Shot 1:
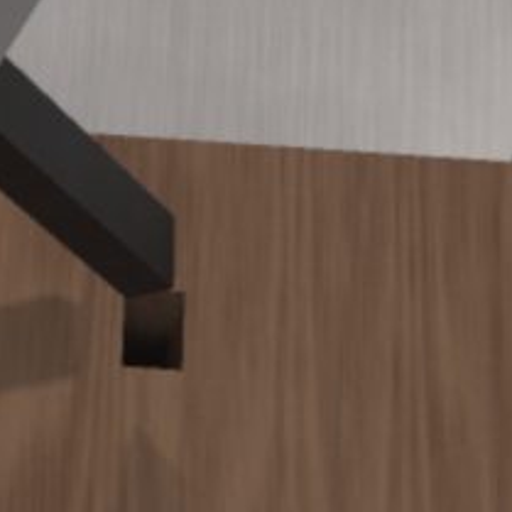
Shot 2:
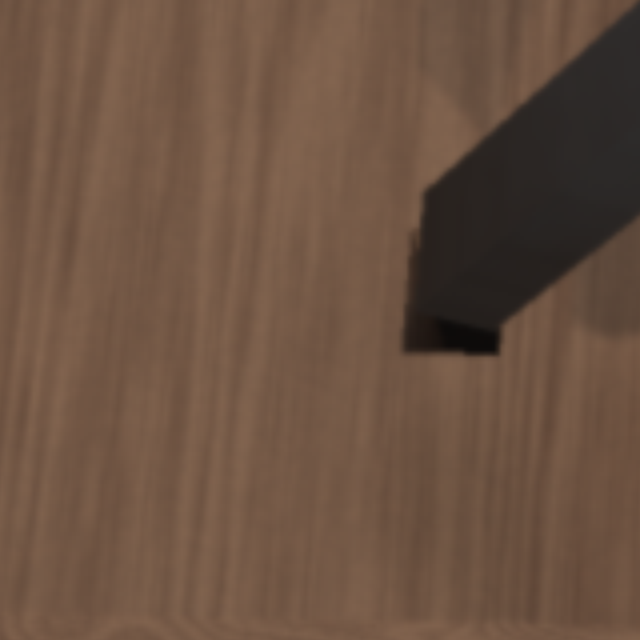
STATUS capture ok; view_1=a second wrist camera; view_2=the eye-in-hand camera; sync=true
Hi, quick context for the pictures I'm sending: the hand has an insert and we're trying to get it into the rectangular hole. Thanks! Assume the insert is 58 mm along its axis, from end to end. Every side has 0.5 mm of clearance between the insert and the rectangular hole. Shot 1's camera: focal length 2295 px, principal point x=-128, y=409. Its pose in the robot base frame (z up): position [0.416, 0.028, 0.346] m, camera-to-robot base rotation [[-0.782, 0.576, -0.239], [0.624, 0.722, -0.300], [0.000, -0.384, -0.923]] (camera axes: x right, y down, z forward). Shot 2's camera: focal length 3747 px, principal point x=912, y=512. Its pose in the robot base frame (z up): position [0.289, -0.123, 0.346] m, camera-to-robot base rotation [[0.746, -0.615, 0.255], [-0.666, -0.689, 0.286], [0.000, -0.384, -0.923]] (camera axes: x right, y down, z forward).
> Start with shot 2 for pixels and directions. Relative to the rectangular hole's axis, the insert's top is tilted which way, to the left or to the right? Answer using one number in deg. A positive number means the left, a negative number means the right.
-31
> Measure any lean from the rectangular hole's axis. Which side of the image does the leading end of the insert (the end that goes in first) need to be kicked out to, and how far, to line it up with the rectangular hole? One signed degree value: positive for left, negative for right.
-31°
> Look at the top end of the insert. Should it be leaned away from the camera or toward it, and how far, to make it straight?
Away from the camera, 10 degrees
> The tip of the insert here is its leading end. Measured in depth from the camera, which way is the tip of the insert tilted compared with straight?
Away from the camera
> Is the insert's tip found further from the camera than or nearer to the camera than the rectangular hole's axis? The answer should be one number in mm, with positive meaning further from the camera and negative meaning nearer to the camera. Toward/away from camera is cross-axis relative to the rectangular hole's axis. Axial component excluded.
-3.2
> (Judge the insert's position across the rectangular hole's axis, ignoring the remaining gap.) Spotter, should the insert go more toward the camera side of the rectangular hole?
No
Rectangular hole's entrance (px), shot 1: x=153, y=329
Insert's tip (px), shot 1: x=151, y=258
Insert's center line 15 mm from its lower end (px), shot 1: x=77, y=192
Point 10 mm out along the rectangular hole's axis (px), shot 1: x=165, y=285
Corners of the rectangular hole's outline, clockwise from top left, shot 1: x=124, y=287, x=185, y=292, x=182, y=370, x=121, y=366
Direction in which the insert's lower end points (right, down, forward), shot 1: [0.54, 0.35, 0.77]
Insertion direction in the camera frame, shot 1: [0.00, 0.38, 0.92]
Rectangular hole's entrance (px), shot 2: x=455, y=290
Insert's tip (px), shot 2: x=457, y=263
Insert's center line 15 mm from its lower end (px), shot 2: x=576, y=162
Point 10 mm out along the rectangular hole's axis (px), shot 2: x=436, y=216
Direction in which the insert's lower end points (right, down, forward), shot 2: [-0.54, 0.32, 0.78]
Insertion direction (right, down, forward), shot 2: [0.00, 0.38, 0.92]
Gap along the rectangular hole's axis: 9.8 mm
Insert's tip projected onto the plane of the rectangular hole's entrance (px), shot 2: x=475, y=333
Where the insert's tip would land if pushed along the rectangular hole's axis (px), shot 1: x=140, y=301
